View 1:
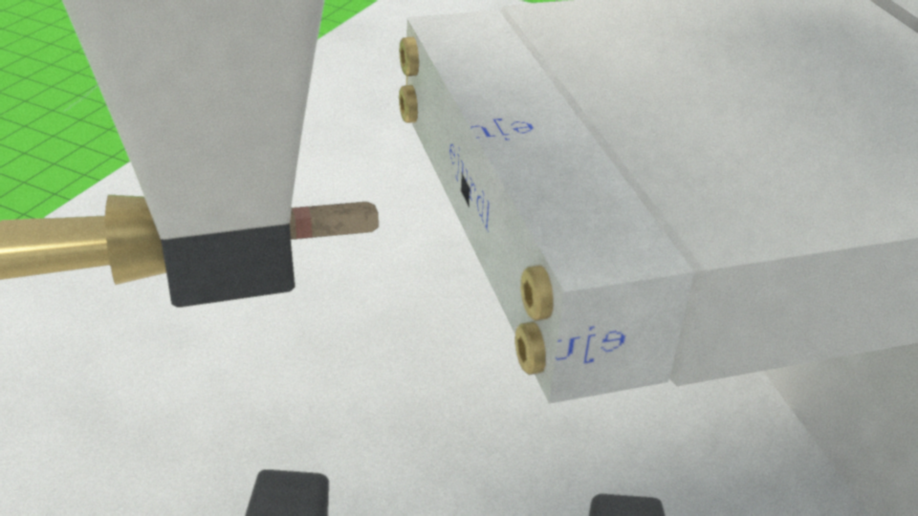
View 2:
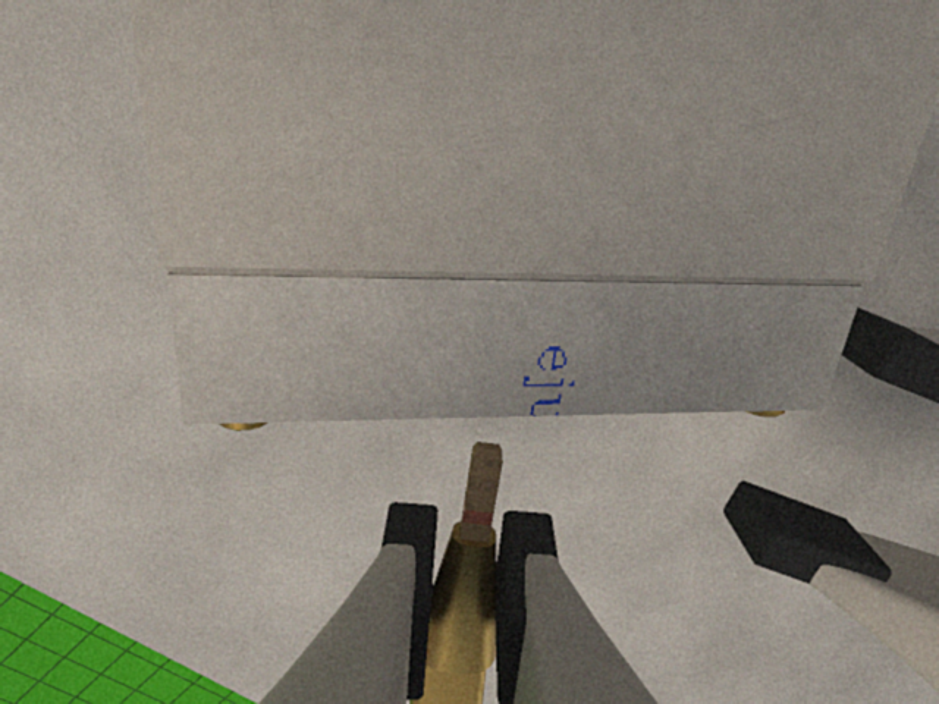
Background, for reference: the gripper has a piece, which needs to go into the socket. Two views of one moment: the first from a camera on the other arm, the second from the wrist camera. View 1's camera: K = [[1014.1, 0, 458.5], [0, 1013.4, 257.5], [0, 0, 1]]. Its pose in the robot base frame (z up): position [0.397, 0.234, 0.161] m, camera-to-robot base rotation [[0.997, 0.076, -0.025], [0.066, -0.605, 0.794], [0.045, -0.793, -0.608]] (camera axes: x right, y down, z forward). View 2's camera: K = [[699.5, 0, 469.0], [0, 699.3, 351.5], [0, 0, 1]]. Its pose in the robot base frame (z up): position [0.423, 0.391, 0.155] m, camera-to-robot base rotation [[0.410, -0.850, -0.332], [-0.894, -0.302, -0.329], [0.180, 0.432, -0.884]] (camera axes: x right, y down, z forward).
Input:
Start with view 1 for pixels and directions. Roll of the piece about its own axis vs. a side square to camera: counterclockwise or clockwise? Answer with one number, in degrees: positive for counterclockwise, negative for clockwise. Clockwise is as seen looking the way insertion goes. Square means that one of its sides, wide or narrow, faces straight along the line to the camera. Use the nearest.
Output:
-24
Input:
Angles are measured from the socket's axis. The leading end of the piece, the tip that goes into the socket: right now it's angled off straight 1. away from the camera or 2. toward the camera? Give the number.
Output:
2
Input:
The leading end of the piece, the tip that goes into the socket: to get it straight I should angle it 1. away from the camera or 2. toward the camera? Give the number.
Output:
1
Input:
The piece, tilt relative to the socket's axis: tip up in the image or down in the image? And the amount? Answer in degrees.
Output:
down, 2°
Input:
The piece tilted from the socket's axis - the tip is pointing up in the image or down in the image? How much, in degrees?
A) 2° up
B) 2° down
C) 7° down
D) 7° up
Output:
B
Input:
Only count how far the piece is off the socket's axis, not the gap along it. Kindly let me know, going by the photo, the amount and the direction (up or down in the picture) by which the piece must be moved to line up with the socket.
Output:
Up, 2.2 mm
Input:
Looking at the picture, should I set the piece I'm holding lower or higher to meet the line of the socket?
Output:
higher
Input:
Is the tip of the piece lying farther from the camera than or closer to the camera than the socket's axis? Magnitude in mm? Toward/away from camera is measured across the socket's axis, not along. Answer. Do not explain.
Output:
farther, 2.1 mm
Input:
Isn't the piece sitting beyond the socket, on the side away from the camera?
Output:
Yes
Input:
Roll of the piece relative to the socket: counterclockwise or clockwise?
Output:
counterclockwise
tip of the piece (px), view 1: (377, 215)
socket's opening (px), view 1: (465, 189)
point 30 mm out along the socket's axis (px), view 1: (256, 215)
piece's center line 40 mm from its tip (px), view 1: (85, 242)
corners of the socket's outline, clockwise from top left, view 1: (461, 171), (470, 188), (469, 208), (460, 191)
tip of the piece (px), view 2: (488, 447)
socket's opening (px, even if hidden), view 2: (506, 372)
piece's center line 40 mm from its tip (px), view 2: (453, 659)
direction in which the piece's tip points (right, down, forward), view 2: [0.13, -0.90, -0.41]
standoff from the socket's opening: 13.0 mm
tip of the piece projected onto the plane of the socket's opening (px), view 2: (498, 362)
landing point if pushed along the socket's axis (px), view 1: (463, 205)
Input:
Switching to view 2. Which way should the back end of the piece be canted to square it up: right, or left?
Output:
It should be canted right.
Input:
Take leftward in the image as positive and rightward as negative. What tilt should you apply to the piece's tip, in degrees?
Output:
3°
